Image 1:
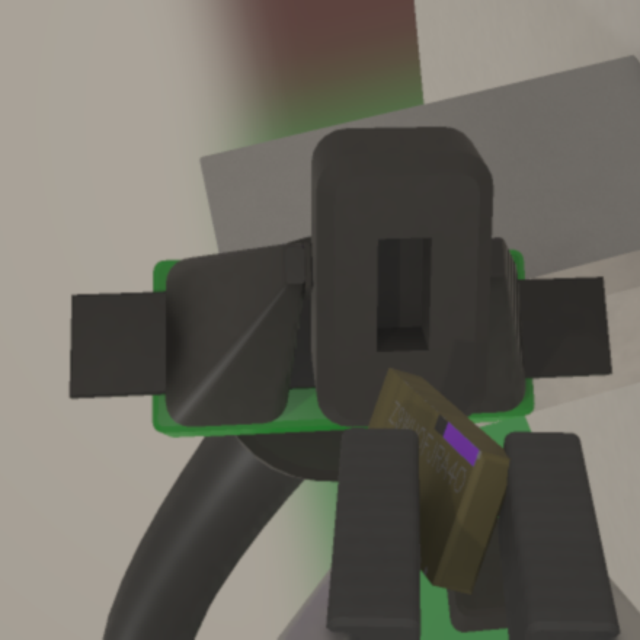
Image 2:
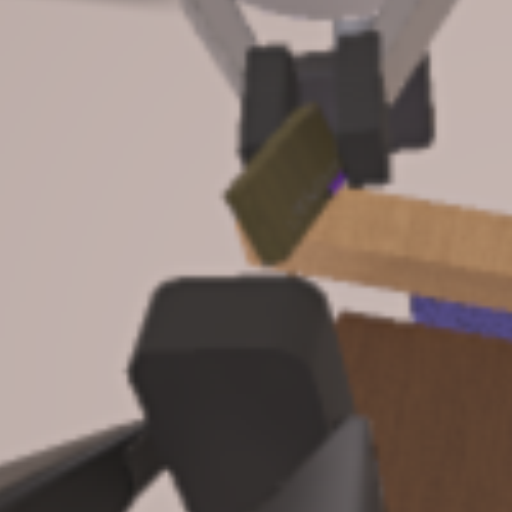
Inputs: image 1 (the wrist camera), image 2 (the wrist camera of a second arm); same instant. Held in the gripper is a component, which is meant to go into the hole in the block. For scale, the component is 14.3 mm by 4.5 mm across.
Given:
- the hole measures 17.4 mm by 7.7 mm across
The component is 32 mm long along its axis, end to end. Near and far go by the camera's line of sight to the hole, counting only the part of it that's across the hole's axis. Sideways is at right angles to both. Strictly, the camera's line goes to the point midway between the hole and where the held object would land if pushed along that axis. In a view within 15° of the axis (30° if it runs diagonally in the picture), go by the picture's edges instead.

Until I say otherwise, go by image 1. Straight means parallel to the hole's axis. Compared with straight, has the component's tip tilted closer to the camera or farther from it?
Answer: Farther from the camera.

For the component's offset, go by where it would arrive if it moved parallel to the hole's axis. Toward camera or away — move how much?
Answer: 5.2 mm toward the camera.

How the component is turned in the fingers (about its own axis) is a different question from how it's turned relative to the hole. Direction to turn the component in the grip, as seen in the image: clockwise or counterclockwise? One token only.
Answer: counterclockwise

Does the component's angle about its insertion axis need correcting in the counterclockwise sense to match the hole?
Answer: Yes.

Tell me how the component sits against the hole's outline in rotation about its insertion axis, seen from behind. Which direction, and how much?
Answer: Clockwise, 22 degrees

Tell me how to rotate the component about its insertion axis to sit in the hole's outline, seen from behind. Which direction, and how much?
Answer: Counterclockwise, 22 degrees

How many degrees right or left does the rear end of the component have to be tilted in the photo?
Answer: 13° left.

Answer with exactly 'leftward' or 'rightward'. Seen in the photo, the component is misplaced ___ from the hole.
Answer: leftward

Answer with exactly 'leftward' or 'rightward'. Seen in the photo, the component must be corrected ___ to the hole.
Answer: rightward

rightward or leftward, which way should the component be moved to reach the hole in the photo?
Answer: rightward
